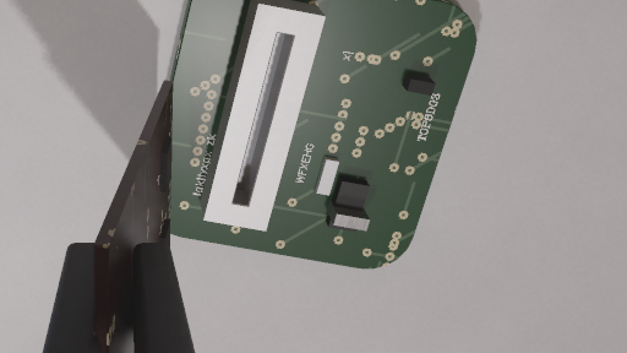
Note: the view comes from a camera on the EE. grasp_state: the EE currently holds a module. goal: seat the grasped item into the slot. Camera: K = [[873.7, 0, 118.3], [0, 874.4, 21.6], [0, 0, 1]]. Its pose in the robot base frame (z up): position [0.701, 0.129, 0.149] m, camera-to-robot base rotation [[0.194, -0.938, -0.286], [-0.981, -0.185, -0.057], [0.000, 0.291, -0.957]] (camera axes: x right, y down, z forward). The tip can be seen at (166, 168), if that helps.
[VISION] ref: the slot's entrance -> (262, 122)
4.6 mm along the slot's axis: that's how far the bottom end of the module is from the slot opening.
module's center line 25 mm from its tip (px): (148, 230)
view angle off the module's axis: 22.1°
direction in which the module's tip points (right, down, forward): [0.16, -0.20, 0.97]
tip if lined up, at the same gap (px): (266, 132)
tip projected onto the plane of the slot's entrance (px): (165, 157)
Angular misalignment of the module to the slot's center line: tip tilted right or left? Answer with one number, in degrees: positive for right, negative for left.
+7.8
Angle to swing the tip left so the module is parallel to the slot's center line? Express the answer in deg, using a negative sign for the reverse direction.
+7.8
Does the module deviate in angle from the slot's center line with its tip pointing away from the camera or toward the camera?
away
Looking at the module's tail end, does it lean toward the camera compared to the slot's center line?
yes
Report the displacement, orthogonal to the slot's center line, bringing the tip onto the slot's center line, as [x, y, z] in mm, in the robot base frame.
[10.0, -15.4, 0.0]
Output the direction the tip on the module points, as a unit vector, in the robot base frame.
[-0.06, -0.18, -0.98]
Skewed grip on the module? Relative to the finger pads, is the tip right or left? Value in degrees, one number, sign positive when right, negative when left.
+9.4
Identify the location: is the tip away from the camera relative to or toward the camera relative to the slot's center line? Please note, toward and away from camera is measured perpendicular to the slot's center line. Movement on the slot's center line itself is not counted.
away
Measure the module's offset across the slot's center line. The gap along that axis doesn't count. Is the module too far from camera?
Yes
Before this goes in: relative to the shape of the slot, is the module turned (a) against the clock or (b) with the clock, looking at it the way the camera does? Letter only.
a
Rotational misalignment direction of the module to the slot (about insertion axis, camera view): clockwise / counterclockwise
counterclockwise
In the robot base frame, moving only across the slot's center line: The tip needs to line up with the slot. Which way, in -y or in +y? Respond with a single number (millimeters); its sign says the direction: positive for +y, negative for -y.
-15.4
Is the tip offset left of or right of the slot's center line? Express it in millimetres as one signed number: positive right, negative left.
-18.2
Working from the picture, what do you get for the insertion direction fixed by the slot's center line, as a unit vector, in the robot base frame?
[0.00, 0.00, -1.00]
